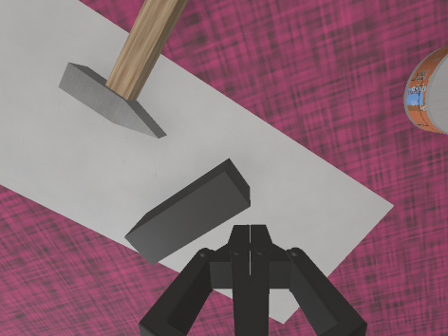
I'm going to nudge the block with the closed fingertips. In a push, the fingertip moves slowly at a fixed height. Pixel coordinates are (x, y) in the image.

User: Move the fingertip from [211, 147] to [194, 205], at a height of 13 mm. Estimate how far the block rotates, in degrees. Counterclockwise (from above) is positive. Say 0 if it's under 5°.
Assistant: -33
